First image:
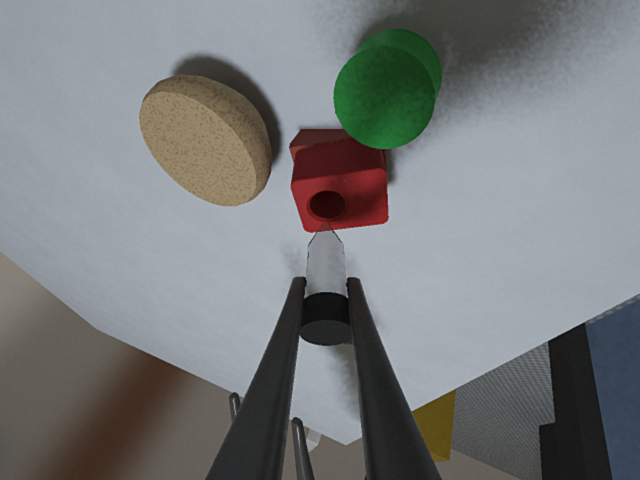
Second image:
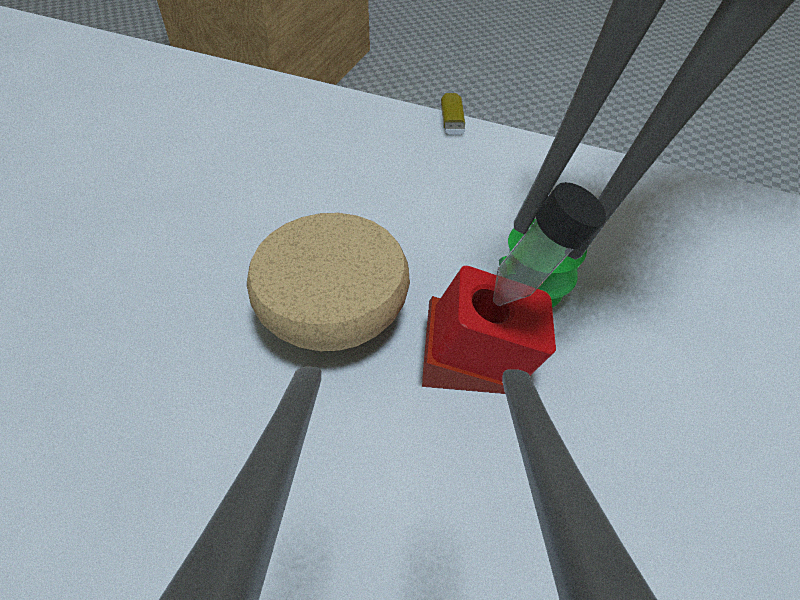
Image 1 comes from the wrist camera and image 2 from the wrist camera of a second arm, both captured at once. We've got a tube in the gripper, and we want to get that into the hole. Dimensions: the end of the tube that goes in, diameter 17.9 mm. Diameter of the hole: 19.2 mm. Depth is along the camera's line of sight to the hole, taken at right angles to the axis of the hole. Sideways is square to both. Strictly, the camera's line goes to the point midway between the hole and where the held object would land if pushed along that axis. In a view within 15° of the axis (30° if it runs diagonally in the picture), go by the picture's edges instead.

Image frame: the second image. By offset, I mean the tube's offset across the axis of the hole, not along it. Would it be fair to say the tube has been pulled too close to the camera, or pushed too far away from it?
pulled
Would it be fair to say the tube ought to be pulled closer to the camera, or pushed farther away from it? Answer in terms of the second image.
pushed
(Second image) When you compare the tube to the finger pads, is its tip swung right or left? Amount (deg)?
1° left
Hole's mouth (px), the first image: (327, 206)
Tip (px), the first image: (325, 225)
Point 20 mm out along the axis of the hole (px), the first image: (327, 233)
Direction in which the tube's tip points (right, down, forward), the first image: [0.01, -0.72, 0.69]
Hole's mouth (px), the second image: (492, 303)
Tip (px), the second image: (497, 301)
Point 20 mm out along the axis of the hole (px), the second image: (514, 276)
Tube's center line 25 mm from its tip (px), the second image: (527, 266)
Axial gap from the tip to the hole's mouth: 0.0081 m
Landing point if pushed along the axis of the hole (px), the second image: (488, 312)
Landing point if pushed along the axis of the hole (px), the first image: (325, 215)
